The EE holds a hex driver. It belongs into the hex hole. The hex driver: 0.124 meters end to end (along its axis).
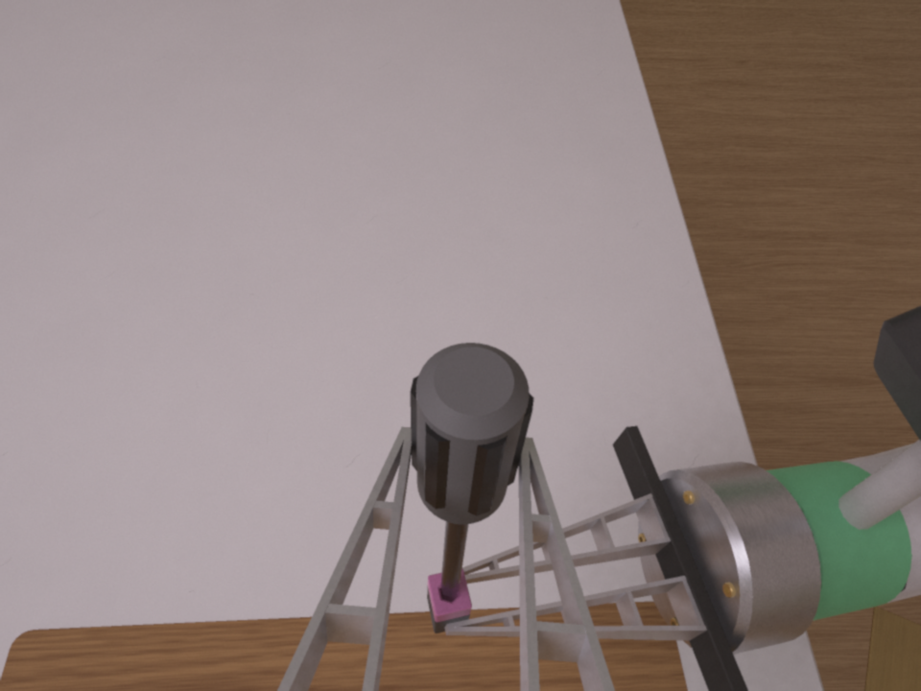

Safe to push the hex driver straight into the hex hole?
Yes. It's lined up and straight, so slide it straight in.
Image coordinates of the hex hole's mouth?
[449, 591]
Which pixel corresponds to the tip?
[449, 588]
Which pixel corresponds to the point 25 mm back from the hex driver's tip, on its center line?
[452, 562]
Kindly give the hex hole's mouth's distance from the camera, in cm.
24.1 cm
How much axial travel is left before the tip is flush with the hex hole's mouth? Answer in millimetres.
2.0 mm
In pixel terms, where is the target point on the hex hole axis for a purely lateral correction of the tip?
[450, 589]
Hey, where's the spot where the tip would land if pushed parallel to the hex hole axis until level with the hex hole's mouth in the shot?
[449, 590]
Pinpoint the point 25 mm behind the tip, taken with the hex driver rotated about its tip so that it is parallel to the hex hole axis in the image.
[452, 562]
